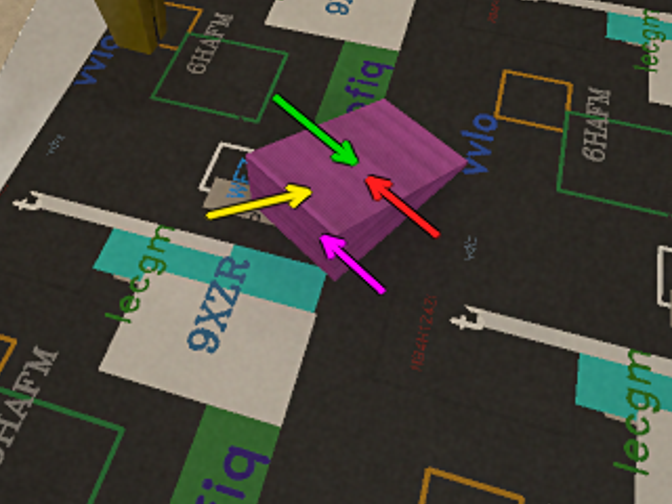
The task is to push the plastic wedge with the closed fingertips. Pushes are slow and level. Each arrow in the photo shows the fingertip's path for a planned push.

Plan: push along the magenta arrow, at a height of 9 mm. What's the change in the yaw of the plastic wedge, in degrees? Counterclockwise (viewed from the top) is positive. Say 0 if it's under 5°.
-22
